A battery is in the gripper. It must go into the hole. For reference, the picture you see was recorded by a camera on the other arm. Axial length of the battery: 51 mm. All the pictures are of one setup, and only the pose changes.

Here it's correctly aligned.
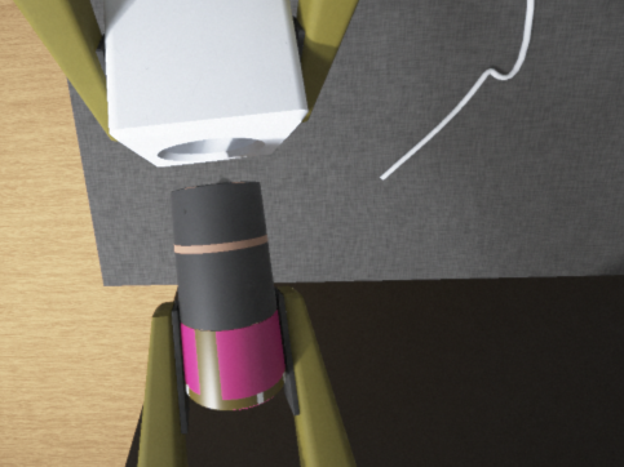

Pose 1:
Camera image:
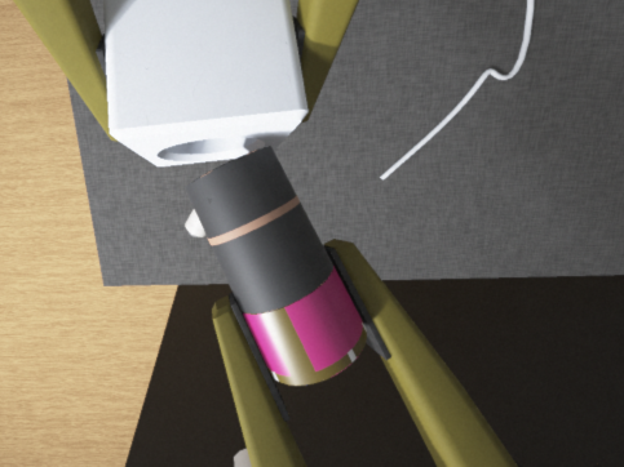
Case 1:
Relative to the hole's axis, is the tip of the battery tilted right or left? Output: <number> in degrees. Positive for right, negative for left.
-20

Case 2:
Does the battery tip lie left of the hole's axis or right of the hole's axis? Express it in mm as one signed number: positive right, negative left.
+4
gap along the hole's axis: 6 mm

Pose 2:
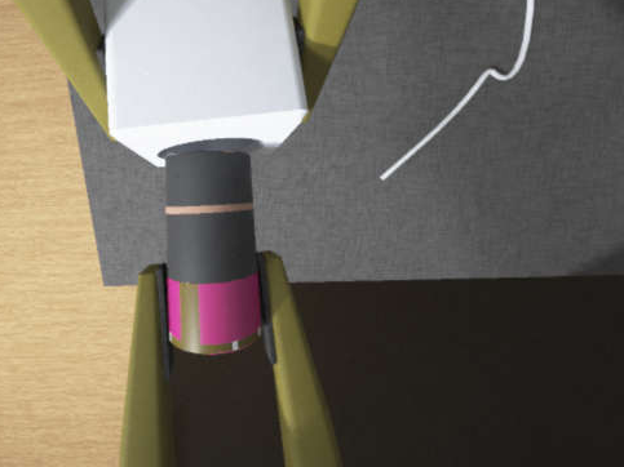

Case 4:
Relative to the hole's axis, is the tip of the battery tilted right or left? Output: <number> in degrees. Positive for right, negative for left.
+3

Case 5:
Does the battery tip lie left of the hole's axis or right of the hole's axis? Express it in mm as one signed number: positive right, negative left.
-1
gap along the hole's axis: 1 mm

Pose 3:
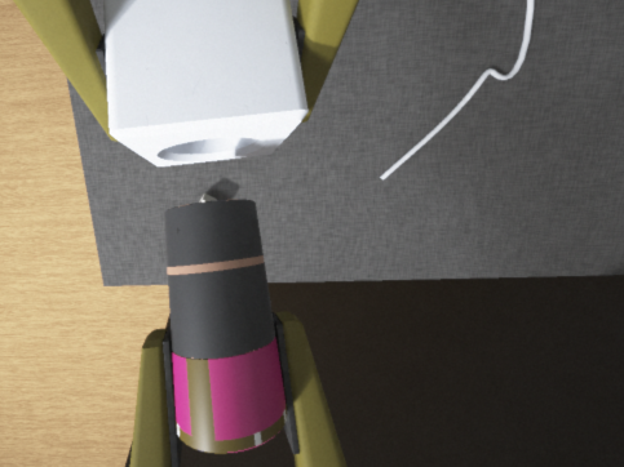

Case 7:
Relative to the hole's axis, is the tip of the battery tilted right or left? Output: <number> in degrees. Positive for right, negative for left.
0

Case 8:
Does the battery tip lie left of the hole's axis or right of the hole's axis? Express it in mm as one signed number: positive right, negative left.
-2
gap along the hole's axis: 16 mm

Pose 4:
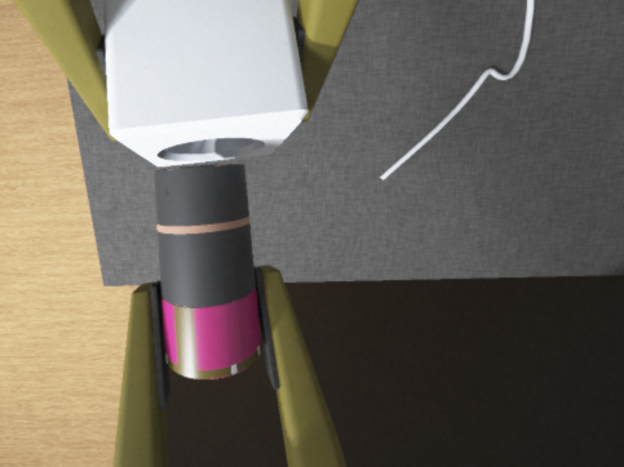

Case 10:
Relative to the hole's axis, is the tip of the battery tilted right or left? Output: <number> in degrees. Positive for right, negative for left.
+1

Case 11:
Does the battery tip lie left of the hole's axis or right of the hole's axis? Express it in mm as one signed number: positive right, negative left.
-4
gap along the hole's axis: 5 mm

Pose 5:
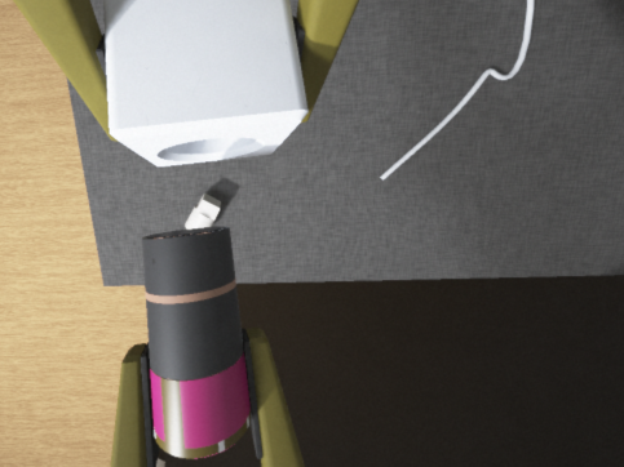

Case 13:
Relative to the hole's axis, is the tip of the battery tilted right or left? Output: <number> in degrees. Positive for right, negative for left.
0

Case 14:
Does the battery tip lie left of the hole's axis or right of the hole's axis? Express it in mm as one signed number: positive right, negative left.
-10
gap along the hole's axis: 22 mm
